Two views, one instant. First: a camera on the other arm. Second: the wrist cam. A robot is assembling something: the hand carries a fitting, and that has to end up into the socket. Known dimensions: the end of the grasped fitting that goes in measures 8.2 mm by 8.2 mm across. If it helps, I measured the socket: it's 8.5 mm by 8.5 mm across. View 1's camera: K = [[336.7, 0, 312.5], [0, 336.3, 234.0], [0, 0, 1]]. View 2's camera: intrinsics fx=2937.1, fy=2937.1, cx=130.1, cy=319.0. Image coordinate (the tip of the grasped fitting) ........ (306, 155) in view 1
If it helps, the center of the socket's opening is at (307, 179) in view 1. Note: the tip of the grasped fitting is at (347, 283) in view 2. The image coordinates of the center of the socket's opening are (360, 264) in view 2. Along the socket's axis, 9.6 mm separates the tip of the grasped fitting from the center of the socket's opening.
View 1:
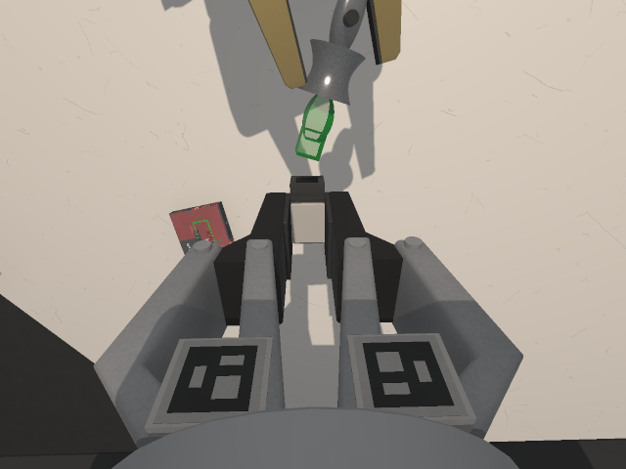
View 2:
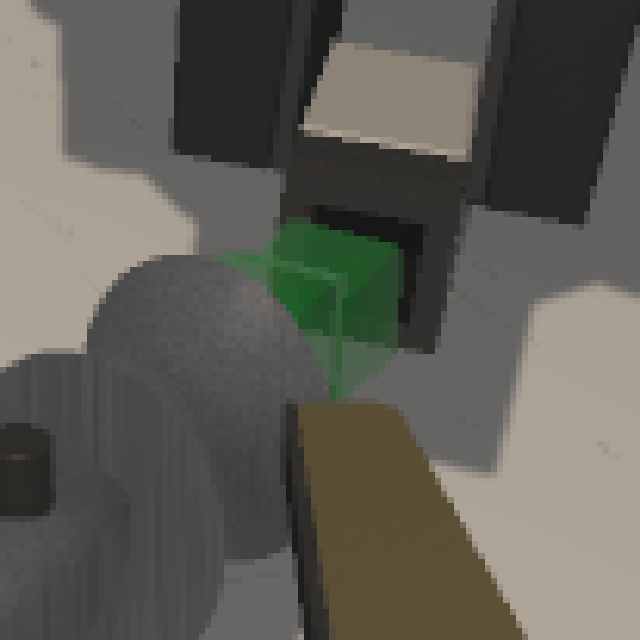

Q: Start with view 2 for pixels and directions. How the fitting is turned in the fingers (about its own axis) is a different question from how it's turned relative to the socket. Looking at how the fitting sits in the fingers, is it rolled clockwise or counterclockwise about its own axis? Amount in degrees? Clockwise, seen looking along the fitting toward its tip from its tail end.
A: 1° clockwise

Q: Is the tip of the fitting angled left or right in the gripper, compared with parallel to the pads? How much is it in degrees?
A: 31° right

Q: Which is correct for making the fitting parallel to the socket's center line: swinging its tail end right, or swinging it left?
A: Right

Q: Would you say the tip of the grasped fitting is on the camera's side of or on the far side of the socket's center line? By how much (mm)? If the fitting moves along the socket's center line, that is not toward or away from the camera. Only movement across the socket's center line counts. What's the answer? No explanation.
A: 3.7 mm to the camera's side

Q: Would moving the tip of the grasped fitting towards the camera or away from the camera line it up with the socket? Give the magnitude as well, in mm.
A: 3.7 mm away
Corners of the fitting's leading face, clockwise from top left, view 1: (295, 150), (315, 156), (318, 161), (296, 155)
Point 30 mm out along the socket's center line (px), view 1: (305, 93)
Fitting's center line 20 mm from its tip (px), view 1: (323, 97)
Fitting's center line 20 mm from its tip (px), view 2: (207, 409)
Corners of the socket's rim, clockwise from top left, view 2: (309, 203), (425, 224), (409, 325), (295, 304)
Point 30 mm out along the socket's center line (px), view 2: (290, 486)
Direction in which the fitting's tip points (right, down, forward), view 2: [0.50, -0.41, 0.76]
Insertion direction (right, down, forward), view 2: [0.21, -0.49, 0.85]
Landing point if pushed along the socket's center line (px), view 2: (367, 220)
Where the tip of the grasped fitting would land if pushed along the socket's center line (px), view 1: (307, 182)

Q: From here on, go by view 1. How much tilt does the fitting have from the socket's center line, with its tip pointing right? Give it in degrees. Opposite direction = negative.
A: -18
